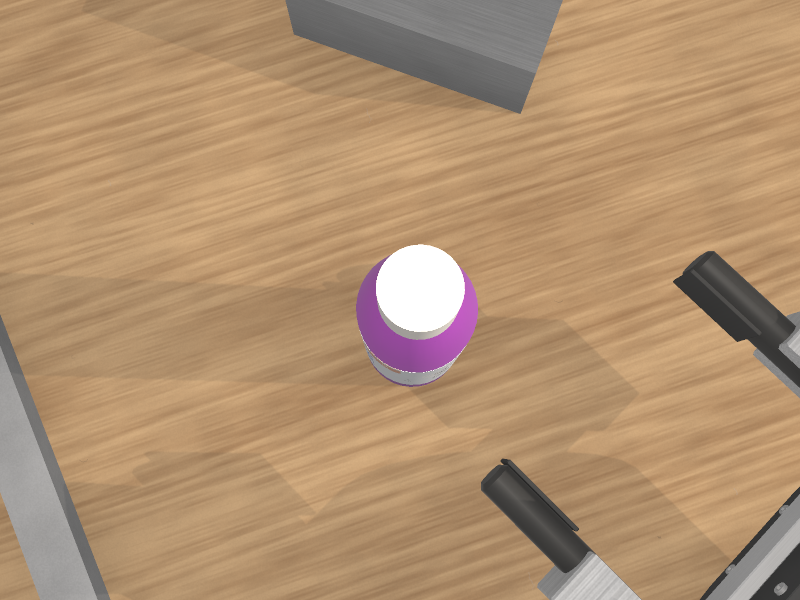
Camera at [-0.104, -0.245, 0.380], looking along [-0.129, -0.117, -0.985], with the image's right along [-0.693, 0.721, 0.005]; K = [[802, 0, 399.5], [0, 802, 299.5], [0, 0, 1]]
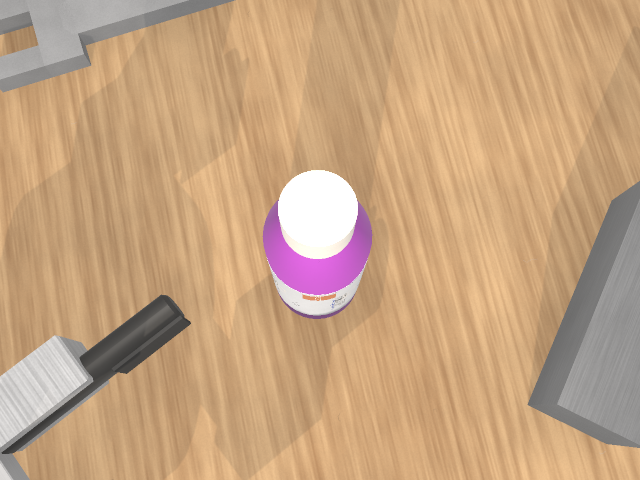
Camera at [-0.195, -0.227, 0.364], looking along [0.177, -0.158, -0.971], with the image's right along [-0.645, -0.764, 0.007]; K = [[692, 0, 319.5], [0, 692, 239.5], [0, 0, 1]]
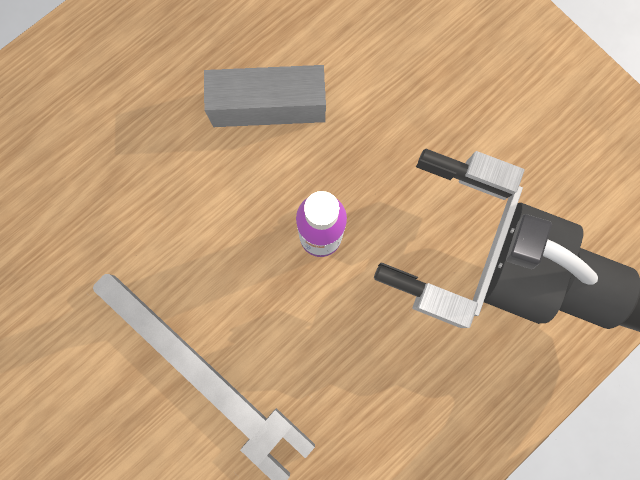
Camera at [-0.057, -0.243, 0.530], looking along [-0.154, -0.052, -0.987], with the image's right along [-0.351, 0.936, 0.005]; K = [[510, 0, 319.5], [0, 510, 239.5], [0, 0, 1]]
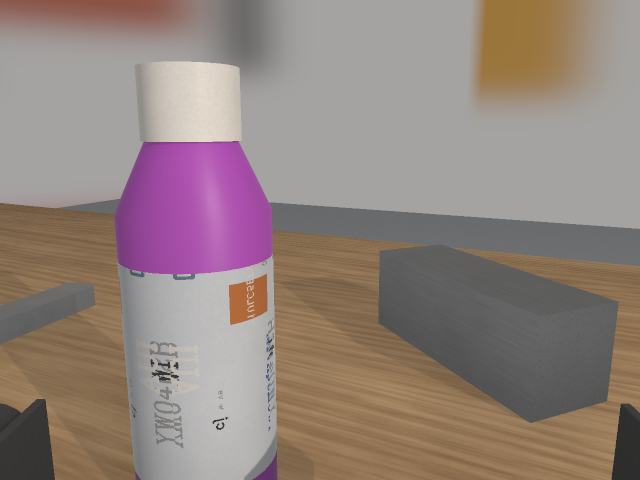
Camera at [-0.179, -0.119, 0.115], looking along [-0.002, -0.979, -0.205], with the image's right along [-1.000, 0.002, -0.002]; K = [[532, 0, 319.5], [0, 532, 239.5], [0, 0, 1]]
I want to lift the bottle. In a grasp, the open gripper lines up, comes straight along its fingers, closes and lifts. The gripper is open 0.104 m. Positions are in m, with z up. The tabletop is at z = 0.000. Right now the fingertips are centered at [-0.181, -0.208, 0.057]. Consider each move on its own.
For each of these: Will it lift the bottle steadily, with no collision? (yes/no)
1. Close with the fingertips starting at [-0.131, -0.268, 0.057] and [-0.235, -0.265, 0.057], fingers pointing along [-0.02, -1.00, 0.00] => no
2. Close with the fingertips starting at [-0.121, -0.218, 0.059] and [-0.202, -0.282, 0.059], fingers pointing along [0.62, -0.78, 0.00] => no
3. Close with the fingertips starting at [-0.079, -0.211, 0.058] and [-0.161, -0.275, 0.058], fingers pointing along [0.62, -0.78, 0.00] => no
